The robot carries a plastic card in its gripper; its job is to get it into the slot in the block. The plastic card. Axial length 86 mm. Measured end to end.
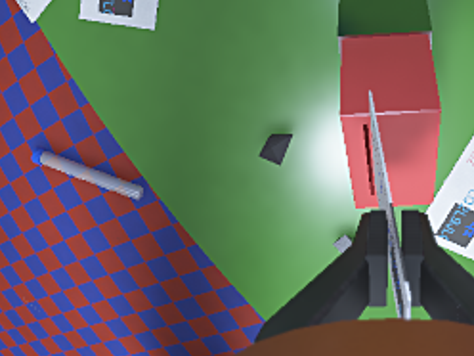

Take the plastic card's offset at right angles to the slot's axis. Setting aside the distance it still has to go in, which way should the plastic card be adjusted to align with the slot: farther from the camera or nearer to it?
Farther

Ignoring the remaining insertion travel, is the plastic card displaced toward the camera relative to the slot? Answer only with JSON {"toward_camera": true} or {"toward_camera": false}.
{"toward_camera": true}

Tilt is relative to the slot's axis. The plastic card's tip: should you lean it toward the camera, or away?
toward

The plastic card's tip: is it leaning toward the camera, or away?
away

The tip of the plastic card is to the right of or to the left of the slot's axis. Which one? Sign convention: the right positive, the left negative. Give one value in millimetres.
1.9

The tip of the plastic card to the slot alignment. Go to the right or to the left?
left

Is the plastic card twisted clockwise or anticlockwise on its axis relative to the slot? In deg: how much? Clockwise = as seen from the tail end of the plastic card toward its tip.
clockwise, 1 deg
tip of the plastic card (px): (372, 141)
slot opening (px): (369, 163)
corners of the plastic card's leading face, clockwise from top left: (368, 93), (371, 93), (376, 181), (374, 181)
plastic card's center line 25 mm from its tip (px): (381, 187)
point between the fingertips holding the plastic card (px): (394, 232)
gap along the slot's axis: 5.9 mm
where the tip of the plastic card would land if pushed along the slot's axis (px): (372, 130)
